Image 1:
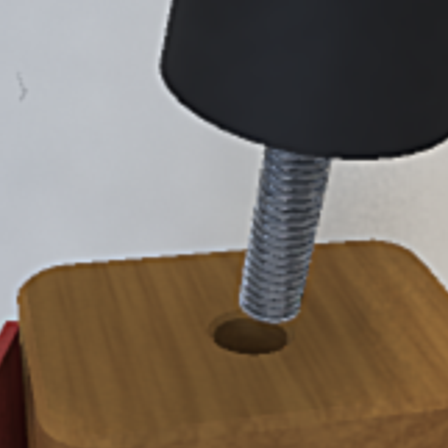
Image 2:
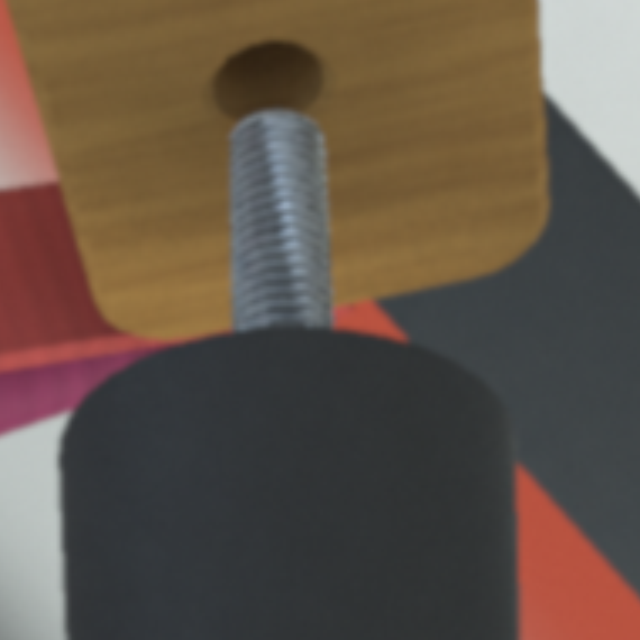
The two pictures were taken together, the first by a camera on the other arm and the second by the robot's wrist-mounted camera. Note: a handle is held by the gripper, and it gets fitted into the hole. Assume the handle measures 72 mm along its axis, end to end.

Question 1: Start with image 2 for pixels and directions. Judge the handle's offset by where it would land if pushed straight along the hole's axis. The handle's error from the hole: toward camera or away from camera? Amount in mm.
Away from camera, 1.5 mm.
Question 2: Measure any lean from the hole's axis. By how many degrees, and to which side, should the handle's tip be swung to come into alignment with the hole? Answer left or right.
9 degrees, left
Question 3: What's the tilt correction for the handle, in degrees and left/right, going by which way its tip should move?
9° left
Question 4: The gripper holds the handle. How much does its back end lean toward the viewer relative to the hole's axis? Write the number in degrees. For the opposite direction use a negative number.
-3
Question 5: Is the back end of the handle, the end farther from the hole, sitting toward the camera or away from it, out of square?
Away from it
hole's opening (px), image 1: (251, 331)
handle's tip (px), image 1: (268, 305)
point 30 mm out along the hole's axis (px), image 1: (267, 19)
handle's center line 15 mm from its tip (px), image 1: (295, 168)
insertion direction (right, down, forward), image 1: [-0.04, 0.86, 0.50]
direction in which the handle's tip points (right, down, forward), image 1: [-0.14, 0.79, 0.60]
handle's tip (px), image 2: (276, 139)
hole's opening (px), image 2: (269, 90)
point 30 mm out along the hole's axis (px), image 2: (362, 475)
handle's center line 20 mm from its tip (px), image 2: (285, 409)
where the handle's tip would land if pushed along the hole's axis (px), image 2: (269, 108)
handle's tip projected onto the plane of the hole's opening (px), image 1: (267, 330)
